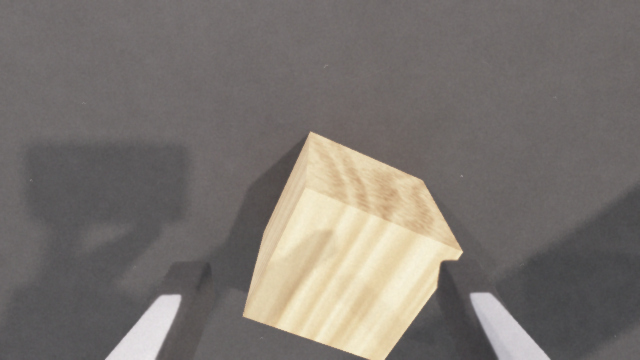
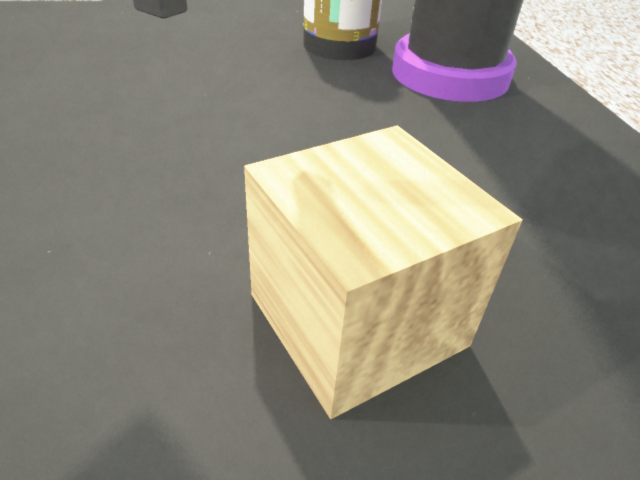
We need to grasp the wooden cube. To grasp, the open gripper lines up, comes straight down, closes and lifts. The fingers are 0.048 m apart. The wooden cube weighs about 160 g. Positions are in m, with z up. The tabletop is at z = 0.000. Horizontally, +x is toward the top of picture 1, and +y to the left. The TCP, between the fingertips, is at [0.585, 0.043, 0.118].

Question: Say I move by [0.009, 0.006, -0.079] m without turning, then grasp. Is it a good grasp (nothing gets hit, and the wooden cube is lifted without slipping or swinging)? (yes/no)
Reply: no

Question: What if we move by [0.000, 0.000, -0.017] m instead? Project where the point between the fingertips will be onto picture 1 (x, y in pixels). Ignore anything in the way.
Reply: [324, 236]
